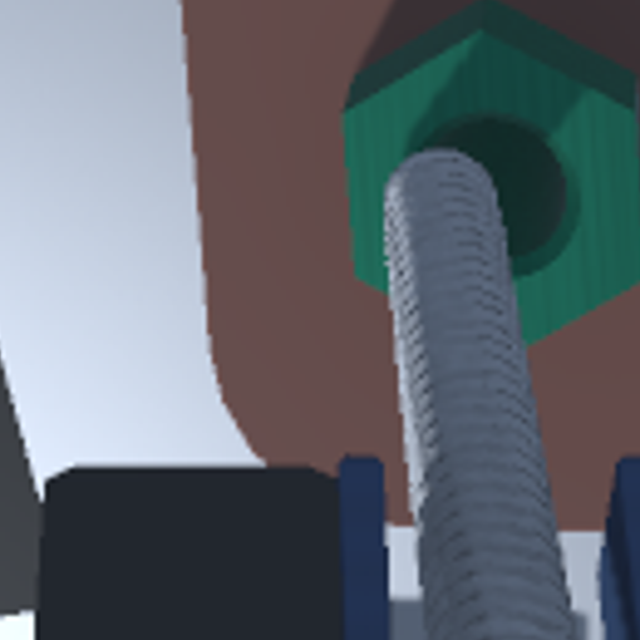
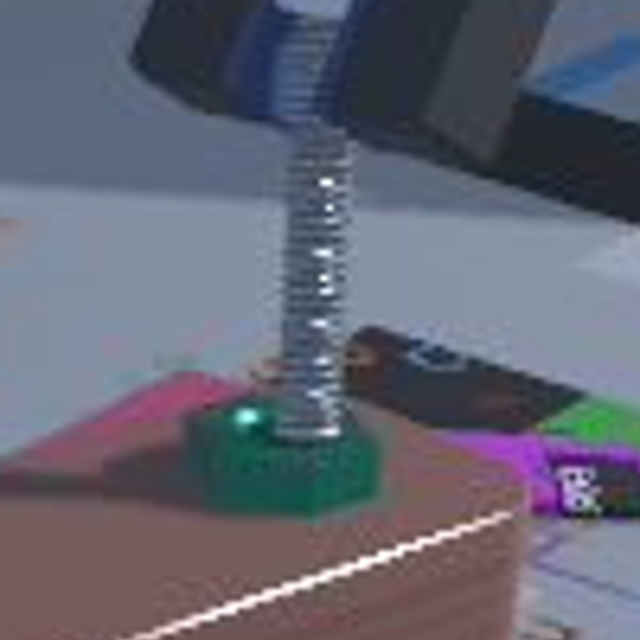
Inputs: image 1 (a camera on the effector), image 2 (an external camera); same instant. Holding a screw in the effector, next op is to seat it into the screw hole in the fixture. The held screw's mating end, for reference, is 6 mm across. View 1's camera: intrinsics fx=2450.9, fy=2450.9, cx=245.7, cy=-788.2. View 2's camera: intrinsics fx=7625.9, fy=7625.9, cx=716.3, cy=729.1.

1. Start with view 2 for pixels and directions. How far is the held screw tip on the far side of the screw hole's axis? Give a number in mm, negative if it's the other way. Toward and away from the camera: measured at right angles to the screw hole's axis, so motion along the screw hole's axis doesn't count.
-2
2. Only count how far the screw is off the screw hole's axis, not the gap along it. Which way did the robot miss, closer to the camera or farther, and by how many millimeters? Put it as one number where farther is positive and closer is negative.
-2 mm
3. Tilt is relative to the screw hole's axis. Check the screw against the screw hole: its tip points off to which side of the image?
Right
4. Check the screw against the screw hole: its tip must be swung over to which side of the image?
Left
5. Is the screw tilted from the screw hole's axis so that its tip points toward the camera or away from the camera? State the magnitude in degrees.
10.3° toward
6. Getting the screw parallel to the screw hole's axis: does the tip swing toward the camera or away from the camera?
Away
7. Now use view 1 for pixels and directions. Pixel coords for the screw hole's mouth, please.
(493, 195)
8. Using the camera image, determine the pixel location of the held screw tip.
(439, 198)
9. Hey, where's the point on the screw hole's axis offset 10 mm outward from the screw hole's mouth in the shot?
(479, 293)
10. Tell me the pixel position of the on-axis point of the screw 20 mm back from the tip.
(475, 456)
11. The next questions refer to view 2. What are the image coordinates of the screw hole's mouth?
(283, 428)
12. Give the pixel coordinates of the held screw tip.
(306, 432)
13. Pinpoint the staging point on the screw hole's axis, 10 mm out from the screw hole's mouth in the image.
(295, 320)
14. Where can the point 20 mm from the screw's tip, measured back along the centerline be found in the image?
(319, 201)
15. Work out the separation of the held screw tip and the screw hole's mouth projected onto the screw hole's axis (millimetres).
1
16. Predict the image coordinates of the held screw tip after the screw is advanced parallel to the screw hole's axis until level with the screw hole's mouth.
(305, 439)
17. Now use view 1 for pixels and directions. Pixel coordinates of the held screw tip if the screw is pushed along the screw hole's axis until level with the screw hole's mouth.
(440, 193)
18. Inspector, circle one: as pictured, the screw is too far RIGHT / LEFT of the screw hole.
Left
